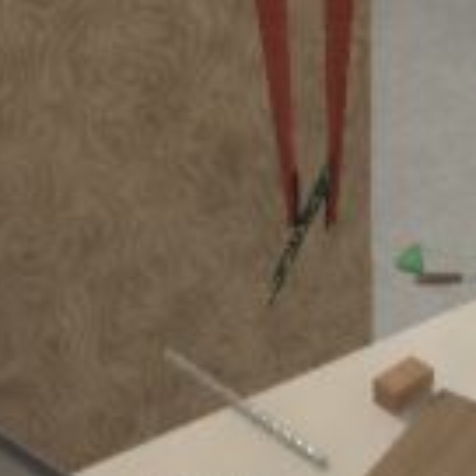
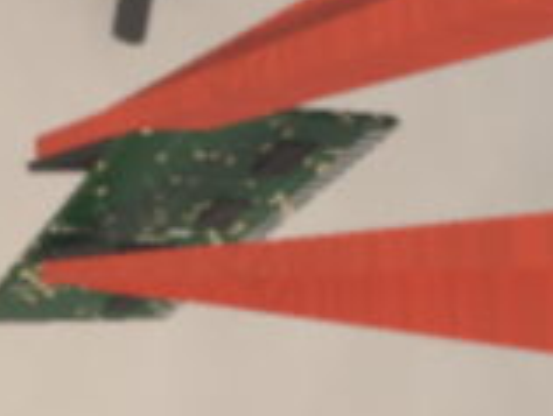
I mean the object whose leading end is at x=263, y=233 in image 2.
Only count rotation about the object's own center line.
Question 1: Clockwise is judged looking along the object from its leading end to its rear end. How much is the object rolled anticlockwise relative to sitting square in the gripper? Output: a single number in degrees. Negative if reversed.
-25
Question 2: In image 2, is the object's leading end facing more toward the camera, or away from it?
away
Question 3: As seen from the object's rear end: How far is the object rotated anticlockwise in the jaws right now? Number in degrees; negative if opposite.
25
